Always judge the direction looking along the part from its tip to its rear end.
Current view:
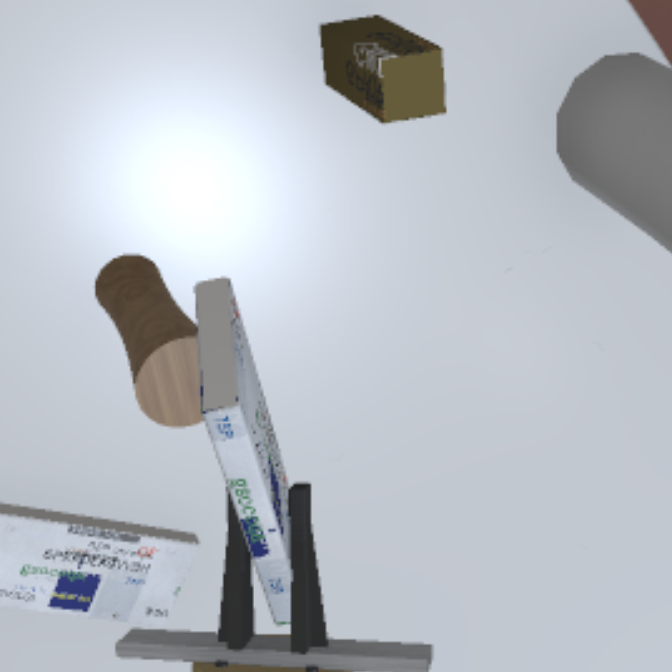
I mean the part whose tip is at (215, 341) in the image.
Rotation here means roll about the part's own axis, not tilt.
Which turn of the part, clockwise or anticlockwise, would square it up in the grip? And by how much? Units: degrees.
12 degrees clockwise
